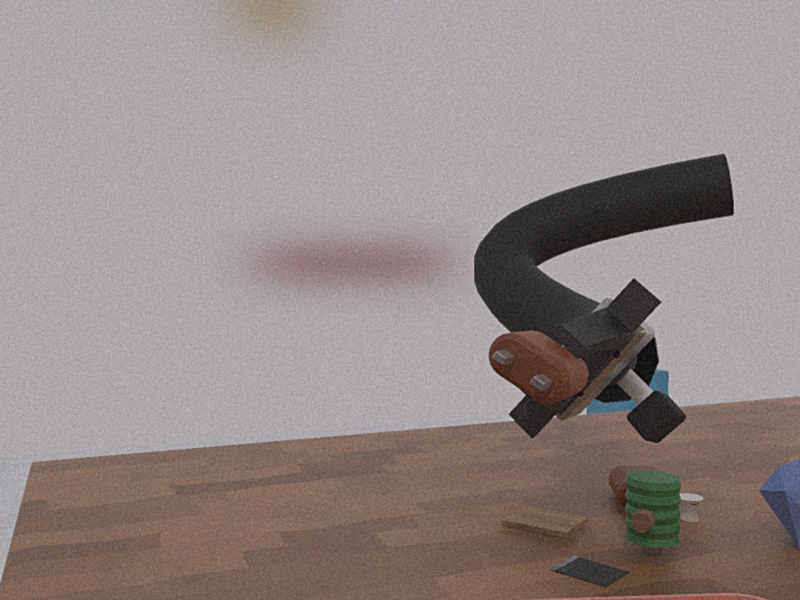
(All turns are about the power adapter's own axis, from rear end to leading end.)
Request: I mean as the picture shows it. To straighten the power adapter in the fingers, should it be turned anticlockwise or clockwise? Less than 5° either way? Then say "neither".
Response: Clockwise
